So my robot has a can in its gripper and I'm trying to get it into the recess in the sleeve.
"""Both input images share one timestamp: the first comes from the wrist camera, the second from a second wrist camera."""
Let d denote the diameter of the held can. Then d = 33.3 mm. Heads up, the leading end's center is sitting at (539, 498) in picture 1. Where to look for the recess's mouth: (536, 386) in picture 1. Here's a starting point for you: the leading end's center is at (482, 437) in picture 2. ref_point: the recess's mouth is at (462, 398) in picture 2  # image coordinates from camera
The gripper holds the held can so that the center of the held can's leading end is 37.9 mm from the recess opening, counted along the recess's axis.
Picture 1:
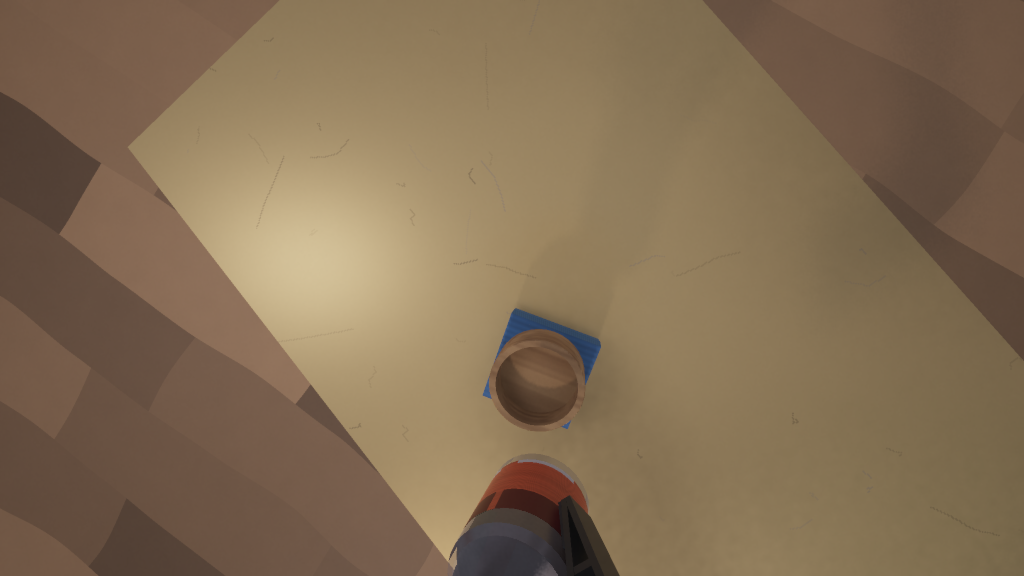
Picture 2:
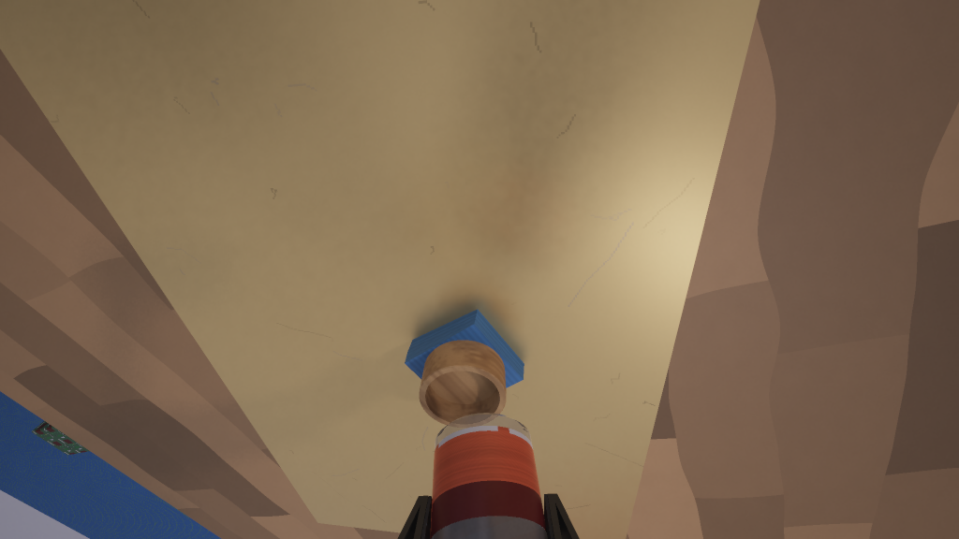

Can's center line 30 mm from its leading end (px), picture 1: (516, 563)
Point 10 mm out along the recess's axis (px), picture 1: (533, 396)
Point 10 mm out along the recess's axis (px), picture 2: (461, 416)
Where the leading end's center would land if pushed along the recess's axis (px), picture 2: (483, 362)
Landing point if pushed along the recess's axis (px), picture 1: (547, 440)
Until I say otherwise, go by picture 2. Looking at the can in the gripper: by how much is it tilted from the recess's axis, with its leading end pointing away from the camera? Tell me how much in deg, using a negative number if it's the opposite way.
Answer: -7
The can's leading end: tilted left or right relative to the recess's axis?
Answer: Left
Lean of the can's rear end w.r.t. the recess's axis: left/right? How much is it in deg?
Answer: Right, 4°
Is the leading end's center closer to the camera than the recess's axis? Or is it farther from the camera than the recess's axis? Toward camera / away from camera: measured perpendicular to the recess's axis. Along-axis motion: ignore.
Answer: Closer
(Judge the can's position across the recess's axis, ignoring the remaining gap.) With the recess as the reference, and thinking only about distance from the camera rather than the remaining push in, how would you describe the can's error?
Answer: Closer to the camera than the target
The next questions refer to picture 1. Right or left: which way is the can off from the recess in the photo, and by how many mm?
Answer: Right, 8.6 mm
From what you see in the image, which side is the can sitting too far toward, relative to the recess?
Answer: The right
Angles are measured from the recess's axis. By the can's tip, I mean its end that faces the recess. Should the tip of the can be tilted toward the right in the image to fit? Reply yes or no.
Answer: no
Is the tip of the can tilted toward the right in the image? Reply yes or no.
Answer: yes
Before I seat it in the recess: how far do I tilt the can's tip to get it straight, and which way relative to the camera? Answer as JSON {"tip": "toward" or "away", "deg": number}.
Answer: {"tip": "toward", "deg": 2}
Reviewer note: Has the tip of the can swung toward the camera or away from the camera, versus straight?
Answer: The tip has swung 2° away from the camera.
